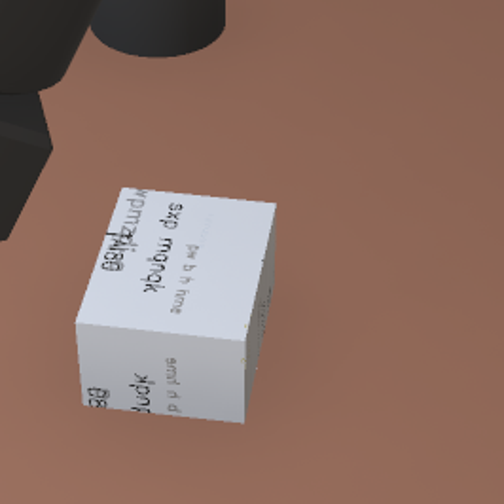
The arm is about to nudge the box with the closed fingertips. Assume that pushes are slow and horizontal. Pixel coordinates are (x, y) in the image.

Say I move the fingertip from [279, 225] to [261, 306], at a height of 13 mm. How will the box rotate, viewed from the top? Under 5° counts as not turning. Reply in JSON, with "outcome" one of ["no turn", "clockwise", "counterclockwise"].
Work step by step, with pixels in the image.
In the image, it goes mostly down.
The center of mass is at [181, 302]. Projected to the push's height, it's at [182, 313].
The push's line passes right of the center of mass.
Pushing down, right of the center of mass, turns it clockwise.
Answer: {"outcome": "clockwise"}
